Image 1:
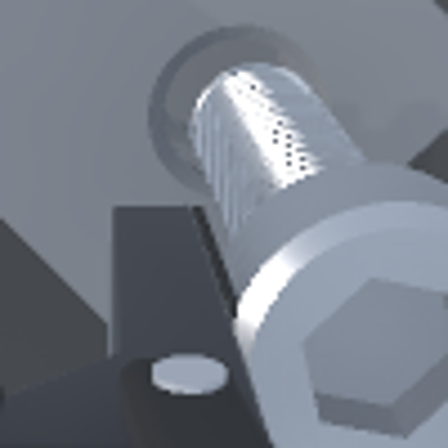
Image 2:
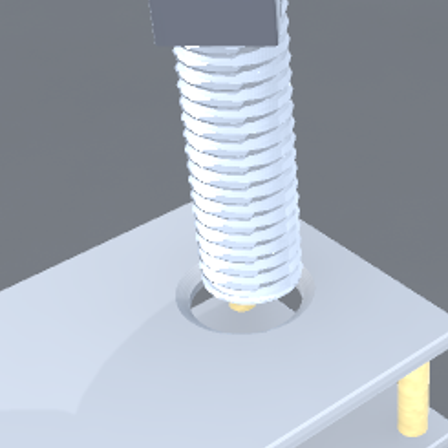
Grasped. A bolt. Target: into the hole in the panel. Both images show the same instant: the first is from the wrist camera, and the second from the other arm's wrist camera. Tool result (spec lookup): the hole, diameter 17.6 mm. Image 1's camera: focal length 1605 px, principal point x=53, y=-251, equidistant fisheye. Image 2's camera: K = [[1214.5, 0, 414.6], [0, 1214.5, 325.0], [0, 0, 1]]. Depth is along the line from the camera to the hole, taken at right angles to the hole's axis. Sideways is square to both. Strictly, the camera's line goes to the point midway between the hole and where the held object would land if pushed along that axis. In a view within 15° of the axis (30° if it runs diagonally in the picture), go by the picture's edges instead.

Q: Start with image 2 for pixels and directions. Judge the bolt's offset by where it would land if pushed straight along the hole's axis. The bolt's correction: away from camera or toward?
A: Toward the camera.
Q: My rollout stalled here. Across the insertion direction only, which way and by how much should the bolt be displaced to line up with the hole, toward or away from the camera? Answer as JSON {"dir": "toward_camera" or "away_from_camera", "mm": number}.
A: {"dir": "toward_camera", "mm": 2}
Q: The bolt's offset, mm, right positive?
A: 1 mm
